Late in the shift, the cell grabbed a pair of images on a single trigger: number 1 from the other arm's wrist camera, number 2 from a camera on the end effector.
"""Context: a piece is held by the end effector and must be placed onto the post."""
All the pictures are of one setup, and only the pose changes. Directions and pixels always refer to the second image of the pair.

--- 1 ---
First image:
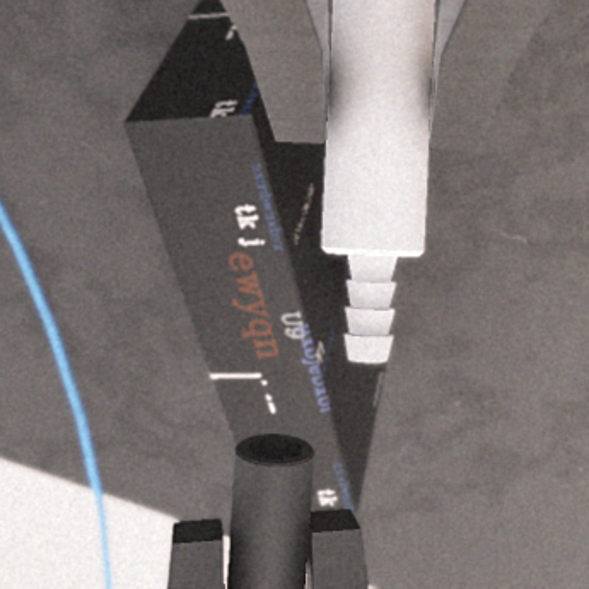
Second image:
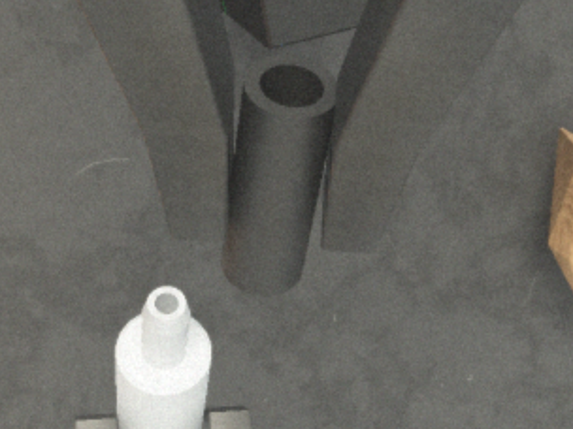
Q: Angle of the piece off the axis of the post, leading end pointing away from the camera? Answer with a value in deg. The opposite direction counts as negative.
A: -11
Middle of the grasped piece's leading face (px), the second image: (261, 266)
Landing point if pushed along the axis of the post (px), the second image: (253, 309)
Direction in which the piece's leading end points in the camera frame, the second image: [-0.14, 0.65, 0.75]

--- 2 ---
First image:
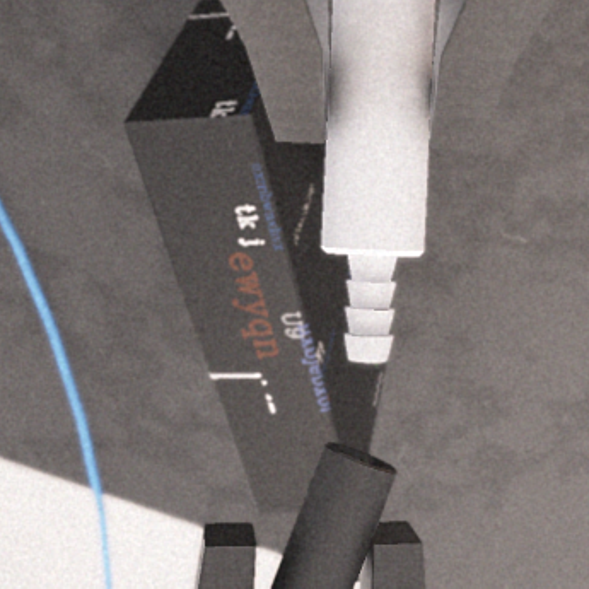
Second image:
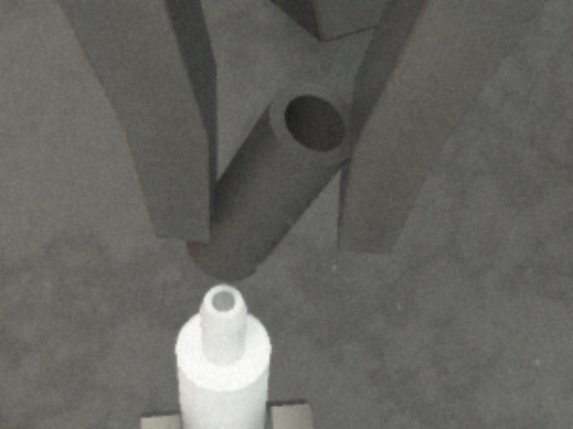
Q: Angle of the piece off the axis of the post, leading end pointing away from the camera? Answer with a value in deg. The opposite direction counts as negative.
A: 2
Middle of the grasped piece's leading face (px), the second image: (224, 245)
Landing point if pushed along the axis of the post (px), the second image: (223, 293)
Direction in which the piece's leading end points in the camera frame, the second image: [-0.39, 0.42, 0.82]

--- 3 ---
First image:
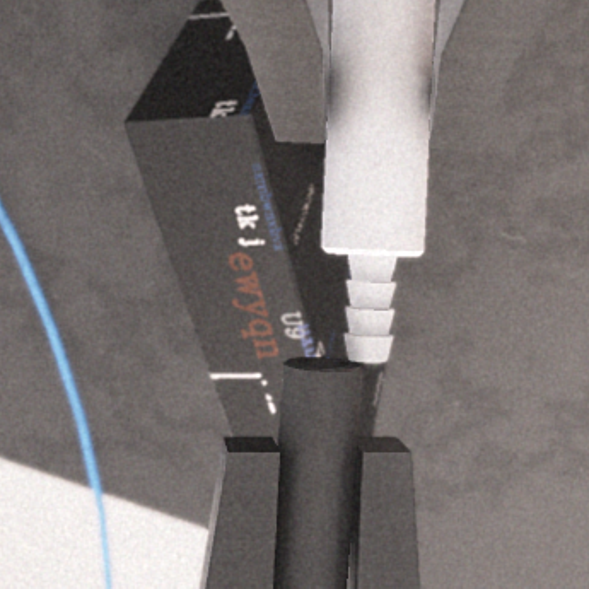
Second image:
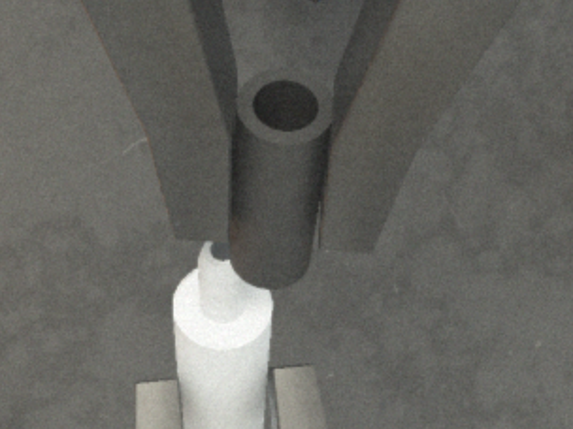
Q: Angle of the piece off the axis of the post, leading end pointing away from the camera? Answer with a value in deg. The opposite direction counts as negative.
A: -2
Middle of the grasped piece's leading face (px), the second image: (269, 255)
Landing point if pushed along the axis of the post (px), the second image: (269, 257)
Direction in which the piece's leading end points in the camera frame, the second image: [-0.09, 0.52, 0.85]
